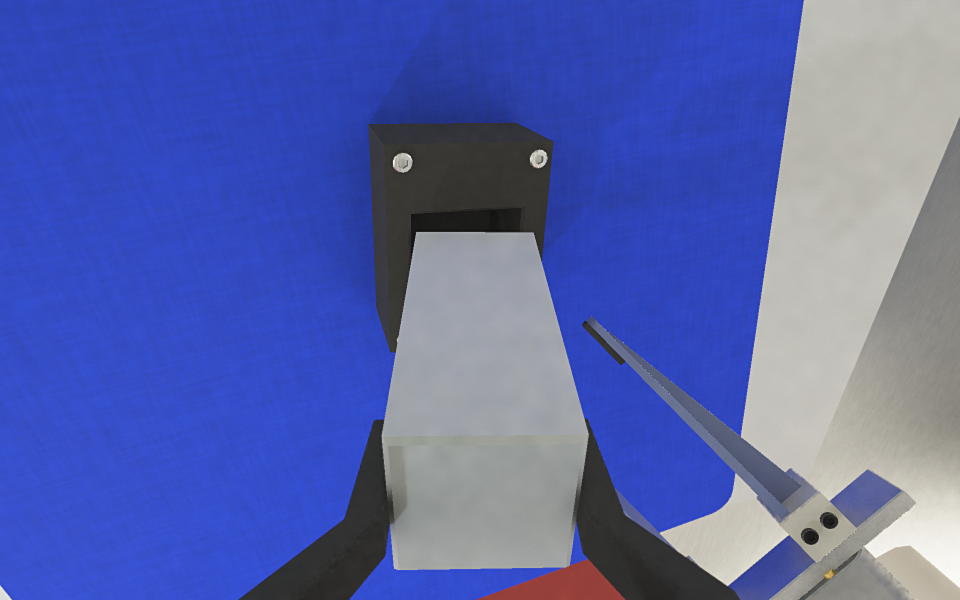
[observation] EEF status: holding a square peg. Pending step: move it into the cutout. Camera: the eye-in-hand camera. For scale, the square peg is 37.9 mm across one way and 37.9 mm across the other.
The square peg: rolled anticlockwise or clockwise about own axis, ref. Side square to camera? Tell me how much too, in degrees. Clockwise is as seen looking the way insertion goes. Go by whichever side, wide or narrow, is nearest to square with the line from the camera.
3 degrees clockwise
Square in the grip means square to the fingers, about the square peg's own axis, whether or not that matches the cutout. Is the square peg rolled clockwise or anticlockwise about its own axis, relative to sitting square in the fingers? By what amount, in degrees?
0 degrees
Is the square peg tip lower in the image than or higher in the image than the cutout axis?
Lower
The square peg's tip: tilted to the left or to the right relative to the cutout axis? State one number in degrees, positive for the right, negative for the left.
16
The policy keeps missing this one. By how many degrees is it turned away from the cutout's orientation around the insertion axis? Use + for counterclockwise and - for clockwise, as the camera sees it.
2°
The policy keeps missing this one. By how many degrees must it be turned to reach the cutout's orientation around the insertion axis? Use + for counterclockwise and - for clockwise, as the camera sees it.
-2°
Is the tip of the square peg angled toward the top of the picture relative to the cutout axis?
Yes
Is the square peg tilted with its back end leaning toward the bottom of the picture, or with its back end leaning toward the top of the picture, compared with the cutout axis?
Down
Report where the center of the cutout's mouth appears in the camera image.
(466, 265)
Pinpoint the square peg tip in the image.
(474, 282)
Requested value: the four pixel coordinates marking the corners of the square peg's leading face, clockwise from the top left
(420, 234), (529, 234), (523, 325), (424, 326)
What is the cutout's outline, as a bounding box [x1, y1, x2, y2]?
[411, 208, 522, 319]
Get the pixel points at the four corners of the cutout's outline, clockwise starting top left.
(411, 214), (522, 208), (514, 308), (412, 319)
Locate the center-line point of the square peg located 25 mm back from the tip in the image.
(476, 320)
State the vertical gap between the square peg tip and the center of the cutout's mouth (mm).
9.6
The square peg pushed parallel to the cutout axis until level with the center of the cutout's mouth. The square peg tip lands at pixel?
(466, 271)
